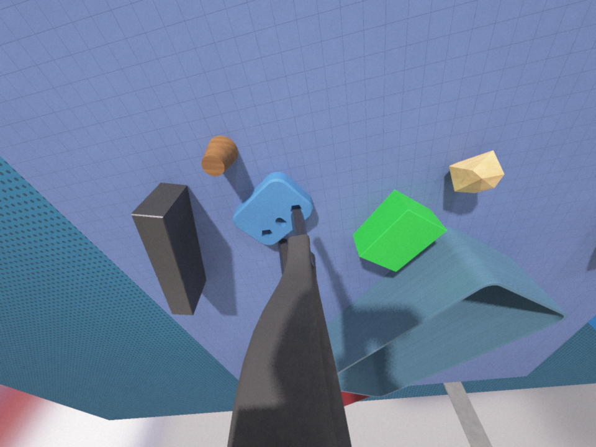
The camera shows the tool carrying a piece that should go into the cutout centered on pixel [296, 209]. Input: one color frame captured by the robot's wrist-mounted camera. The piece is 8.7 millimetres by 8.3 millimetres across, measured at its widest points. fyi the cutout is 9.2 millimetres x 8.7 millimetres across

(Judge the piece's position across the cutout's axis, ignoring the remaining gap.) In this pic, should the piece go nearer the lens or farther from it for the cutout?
Farther
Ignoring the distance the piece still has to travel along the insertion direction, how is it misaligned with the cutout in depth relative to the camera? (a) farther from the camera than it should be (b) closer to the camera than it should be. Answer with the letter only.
b
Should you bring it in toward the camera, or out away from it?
Out away from it
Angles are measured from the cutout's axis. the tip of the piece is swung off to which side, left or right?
left
